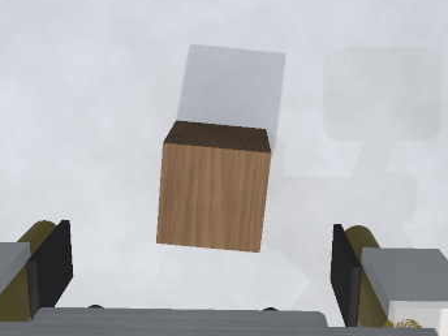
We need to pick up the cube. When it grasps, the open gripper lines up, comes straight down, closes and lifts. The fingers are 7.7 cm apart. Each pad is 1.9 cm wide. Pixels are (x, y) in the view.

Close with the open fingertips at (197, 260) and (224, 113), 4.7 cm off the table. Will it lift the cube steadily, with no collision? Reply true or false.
true
